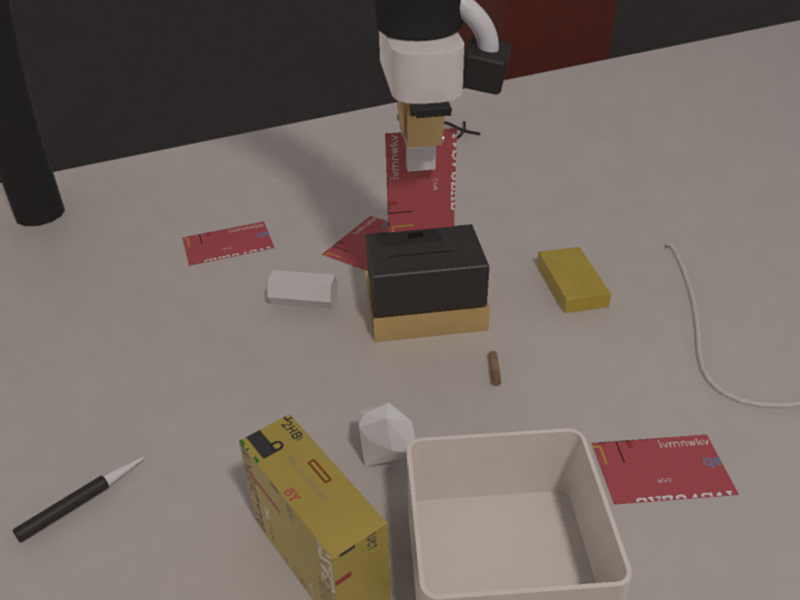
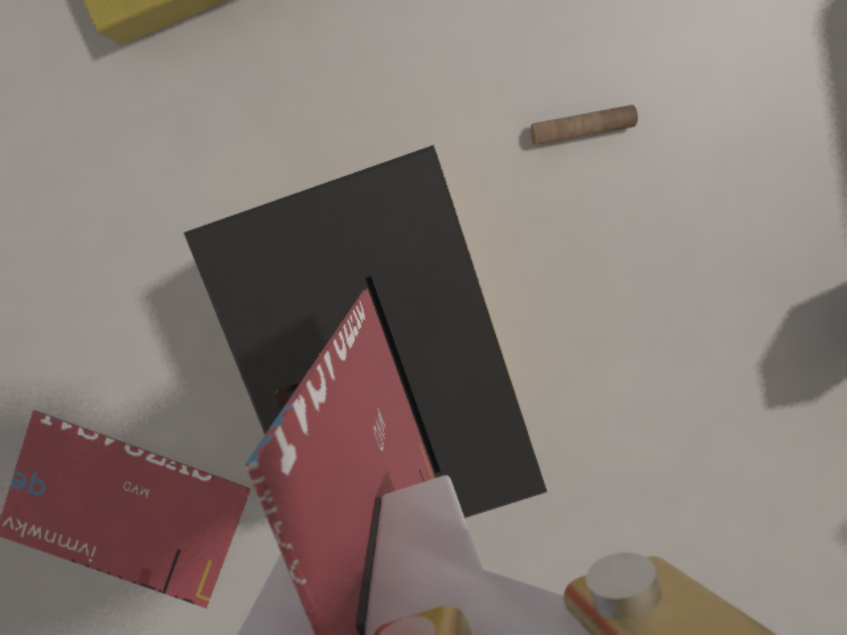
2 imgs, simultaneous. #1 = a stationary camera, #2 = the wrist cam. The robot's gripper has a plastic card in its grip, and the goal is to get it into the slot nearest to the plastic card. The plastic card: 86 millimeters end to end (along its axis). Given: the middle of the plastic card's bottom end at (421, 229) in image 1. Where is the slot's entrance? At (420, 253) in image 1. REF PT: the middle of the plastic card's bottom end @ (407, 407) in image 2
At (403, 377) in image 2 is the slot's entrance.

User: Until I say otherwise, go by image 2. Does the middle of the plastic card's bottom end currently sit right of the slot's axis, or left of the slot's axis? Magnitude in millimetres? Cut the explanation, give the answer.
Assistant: 1.5 mm right
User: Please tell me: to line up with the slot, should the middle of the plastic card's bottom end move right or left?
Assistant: left
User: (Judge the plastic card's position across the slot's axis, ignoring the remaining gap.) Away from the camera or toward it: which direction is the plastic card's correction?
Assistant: Away from the camera.
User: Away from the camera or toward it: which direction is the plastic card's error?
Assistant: Toward the camera.
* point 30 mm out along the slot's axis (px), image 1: (420, 223)
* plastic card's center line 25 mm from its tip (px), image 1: (421, 202)
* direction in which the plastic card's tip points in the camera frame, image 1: [0.02, 0.79, 0.61]
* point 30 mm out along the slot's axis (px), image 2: (399, 418)
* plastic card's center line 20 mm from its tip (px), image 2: (405, 443)
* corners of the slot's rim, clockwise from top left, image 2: (366, 280), (372, 278), (439, 469), (434, 470)
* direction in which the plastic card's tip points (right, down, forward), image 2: [0.00, -0.16, 0.99]
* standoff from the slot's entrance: 25.2 mm
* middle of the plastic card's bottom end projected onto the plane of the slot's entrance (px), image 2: (410, 374)
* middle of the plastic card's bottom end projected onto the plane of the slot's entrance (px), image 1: (421, 255)
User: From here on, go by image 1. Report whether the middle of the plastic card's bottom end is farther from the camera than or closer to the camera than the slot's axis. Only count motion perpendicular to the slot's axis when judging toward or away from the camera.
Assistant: closer
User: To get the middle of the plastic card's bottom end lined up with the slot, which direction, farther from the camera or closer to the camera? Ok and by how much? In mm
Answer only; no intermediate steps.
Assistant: 1.7 mm farther
